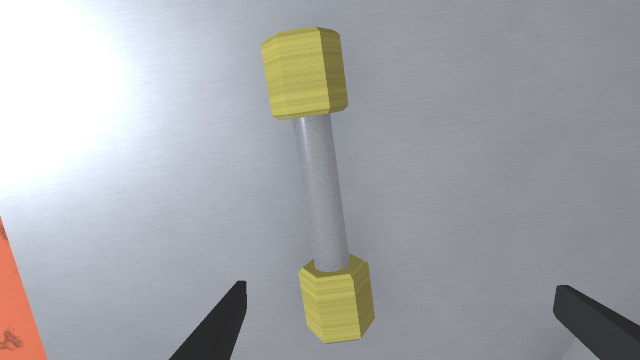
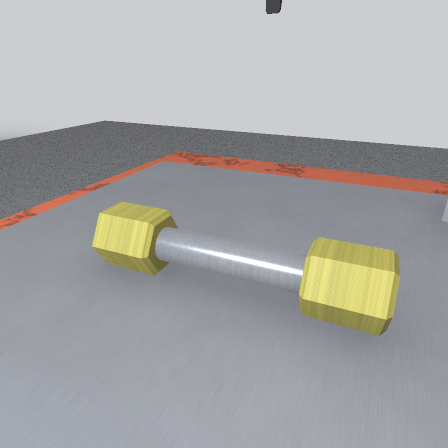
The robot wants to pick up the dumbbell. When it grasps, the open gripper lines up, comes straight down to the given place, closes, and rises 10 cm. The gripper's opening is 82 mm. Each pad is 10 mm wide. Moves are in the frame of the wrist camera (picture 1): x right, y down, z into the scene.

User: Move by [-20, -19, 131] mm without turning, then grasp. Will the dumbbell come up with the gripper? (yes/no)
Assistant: no
